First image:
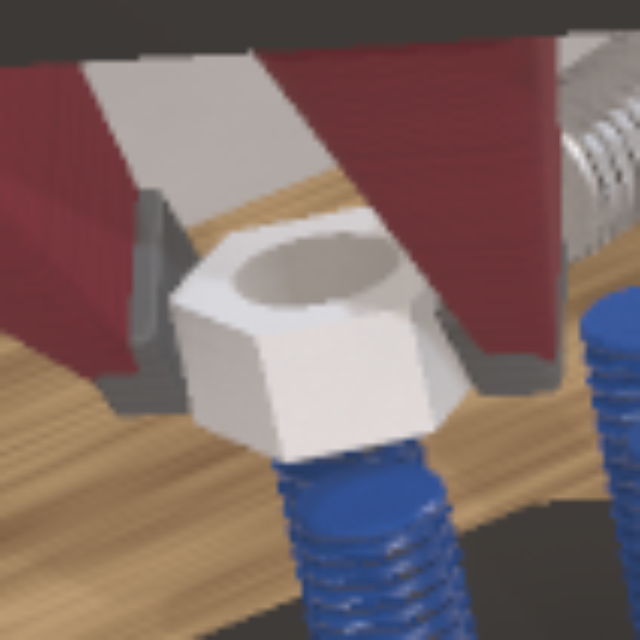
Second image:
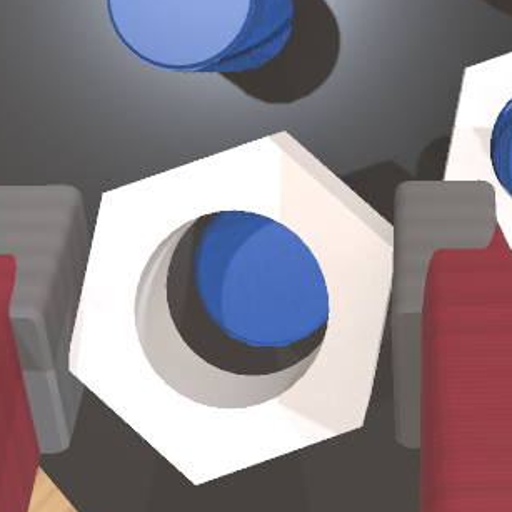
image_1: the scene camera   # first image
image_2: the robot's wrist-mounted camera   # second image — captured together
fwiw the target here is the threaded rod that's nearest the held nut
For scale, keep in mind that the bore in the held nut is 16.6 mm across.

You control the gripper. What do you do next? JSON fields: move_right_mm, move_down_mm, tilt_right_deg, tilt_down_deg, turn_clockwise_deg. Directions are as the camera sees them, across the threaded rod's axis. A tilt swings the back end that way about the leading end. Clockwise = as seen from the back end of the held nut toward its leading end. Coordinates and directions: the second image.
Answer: {"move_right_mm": 0.2, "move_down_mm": -0.1, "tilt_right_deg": 1, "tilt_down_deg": 0, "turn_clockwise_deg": 0}
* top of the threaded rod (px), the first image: (367, 495)
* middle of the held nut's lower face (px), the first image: (344, 396)
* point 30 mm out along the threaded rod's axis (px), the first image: (309, 217)
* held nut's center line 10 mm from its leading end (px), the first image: (324, 303)
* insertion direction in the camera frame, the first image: [0.07, 0.82, 0.56]
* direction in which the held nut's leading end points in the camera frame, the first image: [0.08, 0.82, 0.56]
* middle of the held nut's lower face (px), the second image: (253, 285)
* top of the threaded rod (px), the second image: (269, 269)
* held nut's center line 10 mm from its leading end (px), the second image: (238, 302)
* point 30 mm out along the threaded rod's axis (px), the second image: (226, 318)
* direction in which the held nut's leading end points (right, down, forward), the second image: [0.00, 0.09, 1.00]
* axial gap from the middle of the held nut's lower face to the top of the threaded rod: 11 mm
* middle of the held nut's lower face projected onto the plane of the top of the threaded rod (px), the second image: (267, 270)
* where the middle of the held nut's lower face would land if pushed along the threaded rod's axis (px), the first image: (365, 495)

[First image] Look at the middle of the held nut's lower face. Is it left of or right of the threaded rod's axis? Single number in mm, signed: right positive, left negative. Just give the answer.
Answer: 0

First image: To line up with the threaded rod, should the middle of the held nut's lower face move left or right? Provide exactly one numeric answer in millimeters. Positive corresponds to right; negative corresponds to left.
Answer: 0
